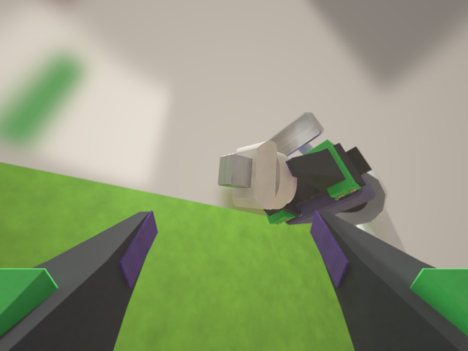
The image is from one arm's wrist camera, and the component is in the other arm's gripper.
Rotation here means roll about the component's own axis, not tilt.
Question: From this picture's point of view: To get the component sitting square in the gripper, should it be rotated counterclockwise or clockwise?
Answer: counterclockwise
